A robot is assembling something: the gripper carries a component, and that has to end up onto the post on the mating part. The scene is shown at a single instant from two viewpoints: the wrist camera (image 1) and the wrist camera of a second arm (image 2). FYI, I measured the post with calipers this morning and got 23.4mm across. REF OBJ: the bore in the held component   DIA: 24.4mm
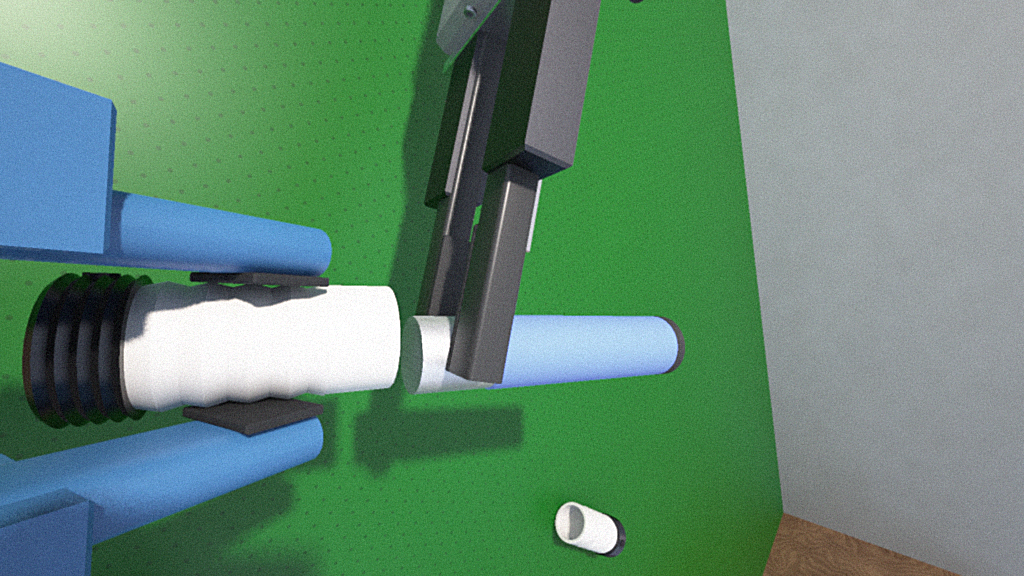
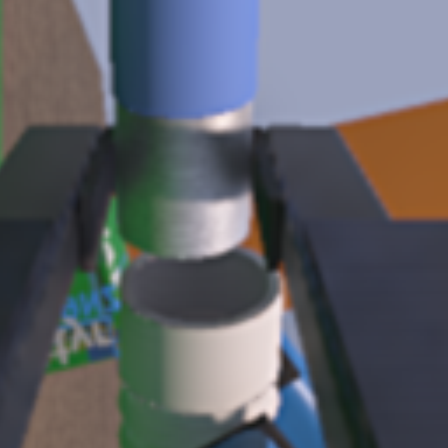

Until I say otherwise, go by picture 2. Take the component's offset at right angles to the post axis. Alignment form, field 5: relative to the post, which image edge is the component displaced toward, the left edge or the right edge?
Right edge

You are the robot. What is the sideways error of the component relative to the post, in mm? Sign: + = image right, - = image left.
+3.2 mm

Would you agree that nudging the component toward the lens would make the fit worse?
Yes

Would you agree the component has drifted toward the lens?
Yes

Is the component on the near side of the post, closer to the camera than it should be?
Yes
